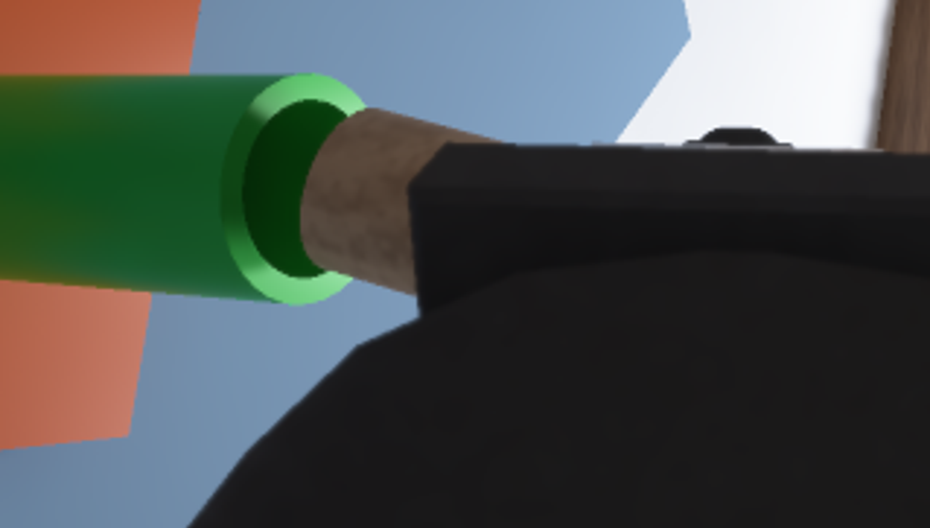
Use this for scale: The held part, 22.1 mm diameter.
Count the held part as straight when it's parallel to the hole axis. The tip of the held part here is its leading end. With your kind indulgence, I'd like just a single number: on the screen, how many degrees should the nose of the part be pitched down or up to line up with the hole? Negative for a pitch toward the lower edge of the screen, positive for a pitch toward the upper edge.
-12°

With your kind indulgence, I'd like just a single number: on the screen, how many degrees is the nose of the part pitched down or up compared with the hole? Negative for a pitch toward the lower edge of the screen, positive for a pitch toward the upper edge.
+12°

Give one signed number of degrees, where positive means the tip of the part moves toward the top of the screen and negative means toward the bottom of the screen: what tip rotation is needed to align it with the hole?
-12

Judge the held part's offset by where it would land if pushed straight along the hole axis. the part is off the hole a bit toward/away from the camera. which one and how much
toward, 1.7 mm

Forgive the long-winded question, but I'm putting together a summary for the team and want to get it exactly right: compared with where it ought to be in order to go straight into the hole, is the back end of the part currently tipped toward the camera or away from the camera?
Away

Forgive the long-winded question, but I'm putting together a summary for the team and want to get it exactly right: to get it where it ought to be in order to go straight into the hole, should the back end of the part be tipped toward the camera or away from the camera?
Toward
